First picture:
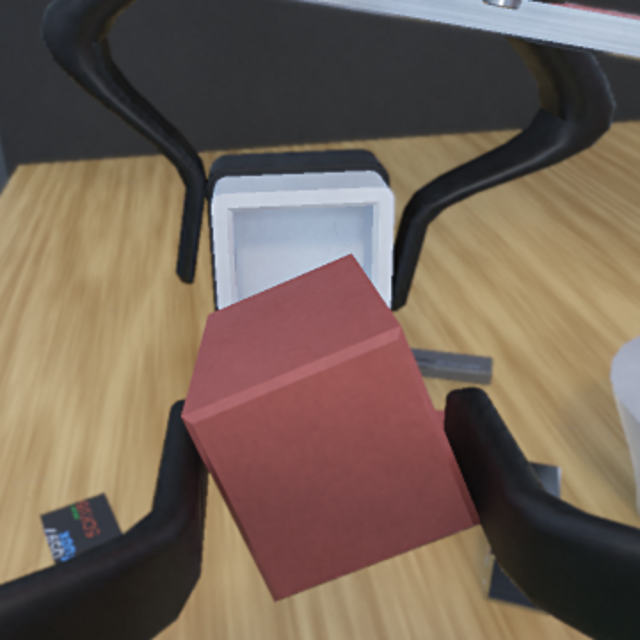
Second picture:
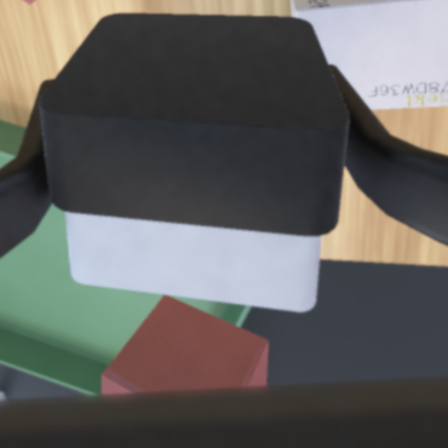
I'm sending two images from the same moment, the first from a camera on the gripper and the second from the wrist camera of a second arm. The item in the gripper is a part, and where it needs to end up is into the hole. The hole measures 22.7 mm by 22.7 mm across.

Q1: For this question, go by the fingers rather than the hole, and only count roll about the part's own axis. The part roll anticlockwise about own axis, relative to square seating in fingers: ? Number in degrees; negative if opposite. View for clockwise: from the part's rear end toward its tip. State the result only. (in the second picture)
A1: 21
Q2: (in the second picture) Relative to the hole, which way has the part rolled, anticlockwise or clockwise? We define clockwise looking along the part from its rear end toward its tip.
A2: anticlockwise
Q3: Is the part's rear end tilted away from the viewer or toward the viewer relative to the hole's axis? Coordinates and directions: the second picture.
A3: toward
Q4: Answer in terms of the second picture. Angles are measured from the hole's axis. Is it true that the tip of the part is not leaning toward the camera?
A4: Yes
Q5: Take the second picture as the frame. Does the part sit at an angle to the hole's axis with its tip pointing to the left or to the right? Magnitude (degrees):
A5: 1 degree right
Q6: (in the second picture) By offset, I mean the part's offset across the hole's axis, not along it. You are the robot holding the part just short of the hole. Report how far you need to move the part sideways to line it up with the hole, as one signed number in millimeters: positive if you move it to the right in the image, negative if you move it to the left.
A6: +1.3 mm
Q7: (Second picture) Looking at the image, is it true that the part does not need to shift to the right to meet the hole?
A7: No
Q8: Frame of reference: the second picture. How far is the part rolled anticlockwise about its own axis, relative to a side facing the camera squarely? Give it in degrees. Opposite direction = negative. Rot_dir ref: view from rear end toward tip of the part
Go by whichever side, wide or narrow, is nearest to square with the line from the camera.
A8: 26
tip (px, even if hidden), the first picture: (309, 350)
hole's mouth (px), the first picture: (304, 276)
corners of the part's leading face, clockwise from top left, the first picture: (215, 315), (347, 259), (399, 384), (272, 435)
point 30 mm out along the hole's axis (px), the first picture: (320, 359)
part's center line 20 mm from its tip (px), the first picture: (321, 409)
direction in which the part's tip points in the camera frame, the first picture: [0.00, -0.26, 0.97]
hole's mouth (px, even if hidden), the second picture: (196, 209)
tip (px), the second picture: (188, 352)
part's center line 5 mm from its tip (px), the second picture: (187, 379)
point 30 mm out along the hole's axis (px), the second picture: (196, 363)
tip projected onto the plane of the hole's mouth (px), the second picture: (186, 210)
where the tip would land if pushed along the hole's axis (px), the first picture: (296, 275)
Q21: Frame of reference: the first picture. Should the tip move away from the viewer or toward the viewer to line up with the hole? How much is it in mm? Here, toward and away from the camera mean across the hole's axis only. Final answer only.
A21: 0.4 mm away
